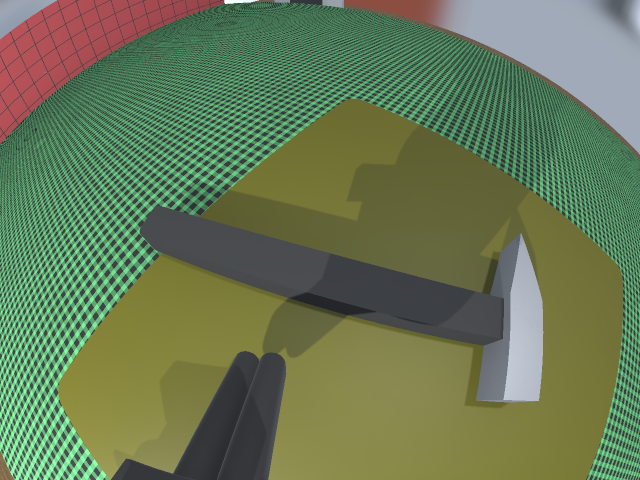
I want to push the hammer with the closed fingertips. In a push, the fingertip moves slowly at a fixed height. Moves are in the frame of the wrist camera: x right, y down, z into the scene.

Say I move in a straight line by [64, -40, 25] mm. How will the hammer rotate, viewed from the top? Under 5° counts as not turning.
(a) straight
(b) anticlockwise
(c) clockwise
c

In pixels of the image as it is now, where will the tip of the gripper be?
[379, 282]

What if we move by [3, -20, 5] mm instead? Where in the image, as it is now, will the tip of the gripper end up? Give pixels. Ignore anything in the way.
[266, 327]

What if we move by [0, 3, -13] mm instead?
[255, 384]
